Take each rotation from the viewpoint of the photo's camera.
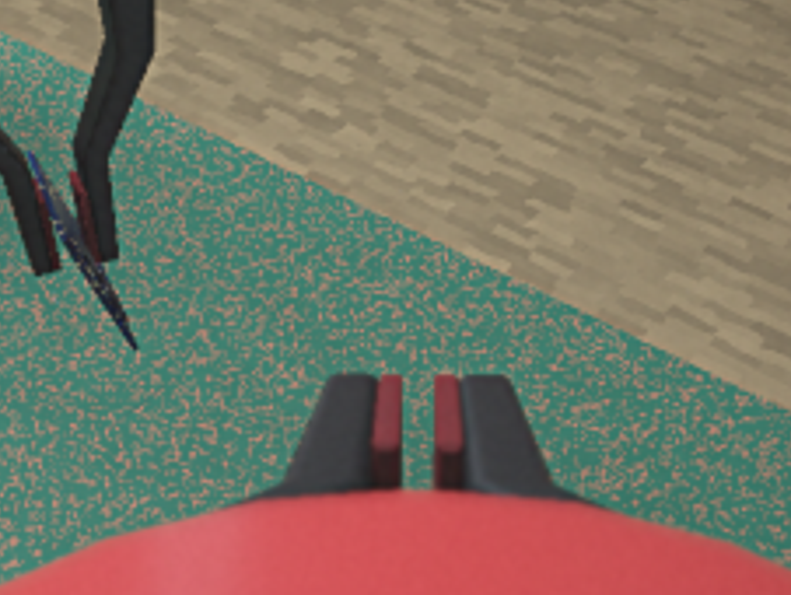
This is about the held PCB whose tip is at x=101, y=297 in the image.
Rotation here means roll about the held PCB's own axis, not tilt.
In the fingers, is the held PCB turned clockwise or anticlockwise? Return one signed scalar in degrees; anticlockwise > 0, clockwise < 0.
20
